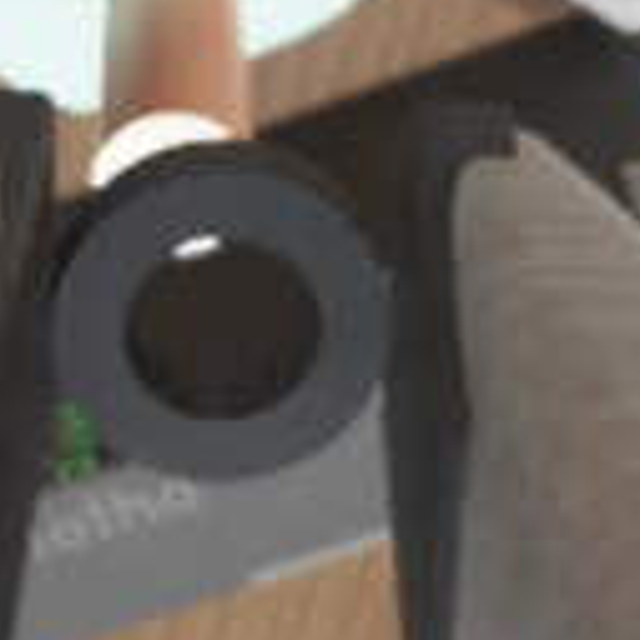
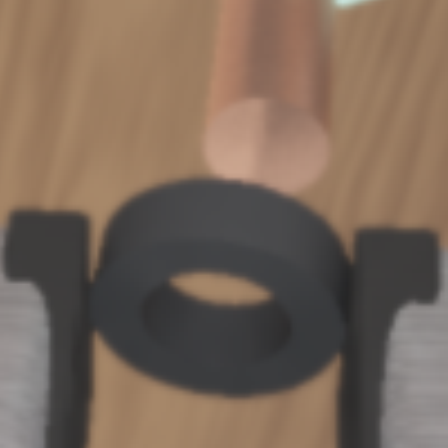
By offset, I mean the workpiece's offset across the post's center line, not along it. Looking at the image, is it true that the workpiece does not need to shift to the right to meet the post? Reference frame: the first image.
Yes
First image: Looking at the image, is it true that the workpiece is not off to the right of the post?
No
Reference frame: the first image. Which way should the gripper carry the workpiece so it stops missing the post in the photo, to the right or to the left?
It should carry it to the left.
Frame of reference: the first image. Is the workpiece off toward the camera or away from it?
toward
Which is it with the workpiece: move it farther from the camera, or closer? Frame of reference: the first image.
Move it farther from the camera, 0.6 mm.
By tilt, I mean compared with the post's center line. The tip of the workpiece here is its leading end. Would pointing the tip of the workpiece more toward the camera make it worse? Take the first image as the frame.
No
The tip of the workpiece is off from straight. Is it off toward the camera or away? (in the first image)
away
